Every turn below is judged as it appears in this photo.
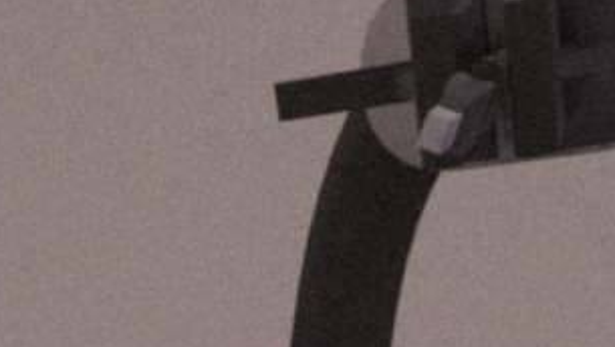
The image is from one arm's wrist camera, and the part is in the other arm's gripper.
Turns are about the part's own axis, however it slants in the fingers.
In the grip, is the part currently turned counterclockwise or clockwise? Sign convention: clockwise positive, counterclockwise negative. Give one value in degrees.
27
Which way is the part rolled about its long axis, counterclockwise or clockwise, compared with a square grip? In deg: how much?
27° clockwise
